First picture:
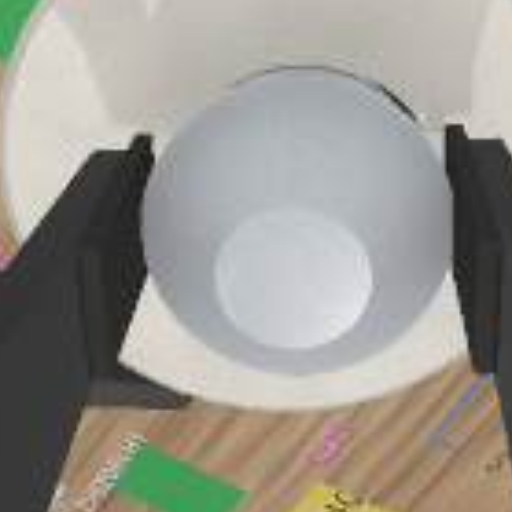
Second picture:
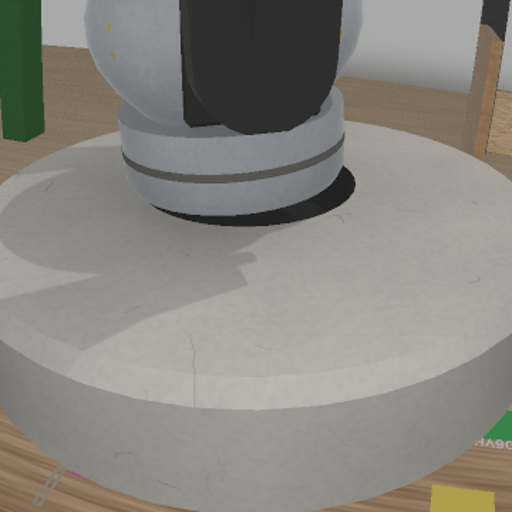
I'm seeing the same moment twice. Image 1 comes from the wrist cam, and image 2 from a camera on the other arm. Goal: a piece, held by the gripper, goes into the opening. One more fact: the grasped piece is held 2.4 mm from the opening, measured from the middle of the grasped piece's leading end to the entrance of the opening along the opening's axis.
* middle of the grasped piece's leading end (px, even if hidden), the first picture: [303, 168]
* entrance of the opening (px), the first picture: [318, 176]
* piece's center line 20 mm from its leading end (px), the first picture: [298, 223]
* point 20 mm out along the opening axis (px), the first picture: [316, 241]
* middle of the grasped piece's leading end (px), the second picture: [235, 169]
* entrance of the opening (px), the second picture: [247, 179]
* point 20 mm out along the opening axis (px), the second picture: [246, 37]
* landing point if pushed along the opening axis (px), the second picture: [235, 185]
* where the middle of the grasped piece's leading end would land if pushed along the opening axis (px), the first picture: [303, 161]
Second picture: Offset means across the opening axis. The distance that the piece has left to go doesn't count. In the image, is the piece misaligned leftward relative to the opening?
Yes
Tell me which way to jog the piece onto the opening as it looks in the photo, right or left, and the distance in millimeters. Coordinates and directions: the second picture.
Right, 1.7 millimeters
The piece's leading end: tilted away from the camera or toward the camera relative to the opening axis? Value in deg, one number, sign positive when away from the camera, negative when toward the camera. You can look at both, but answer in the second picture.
1.0
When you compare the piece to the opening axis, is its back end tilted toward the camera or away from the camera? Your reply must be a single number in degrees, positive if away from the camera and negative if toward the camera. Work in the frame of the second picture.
-1.0
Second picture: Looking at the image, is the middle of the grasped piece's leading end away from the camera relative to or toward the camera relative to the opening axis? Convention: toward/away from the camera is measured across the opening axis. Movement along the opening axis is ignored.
toward
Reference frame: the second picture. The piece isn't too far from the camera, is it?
No, it isn't.
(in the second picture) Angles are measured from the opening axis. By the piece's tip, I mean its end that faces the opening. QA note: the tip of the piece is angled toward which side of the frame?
Right
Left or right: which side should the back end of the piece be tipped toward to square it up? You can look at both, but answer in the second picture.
Right
